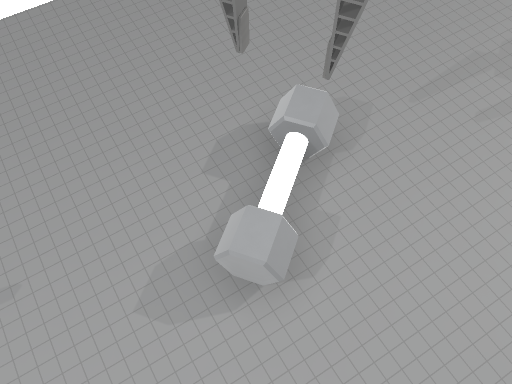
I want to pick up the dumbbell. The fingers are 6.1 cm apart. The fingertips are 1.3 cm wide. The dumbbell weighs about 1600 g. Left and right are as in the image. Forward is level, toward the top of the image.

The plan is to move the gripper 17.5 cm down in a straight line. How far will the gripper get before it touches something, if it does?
About 16.7 cm
